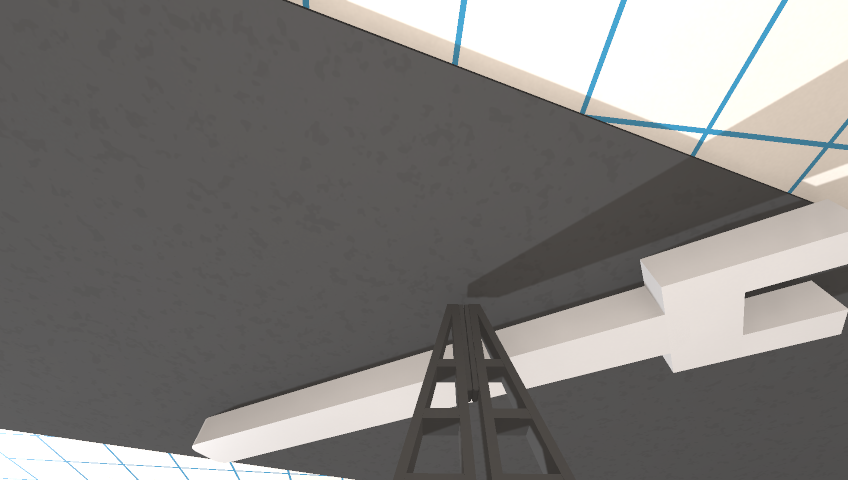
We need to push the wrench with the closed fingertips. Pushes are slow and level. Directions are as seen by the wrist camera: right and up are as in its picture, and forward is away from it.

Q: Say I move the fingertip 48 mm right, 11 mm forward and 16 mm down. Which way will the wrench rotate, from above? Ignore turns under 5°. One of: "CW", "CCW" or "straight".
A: CW
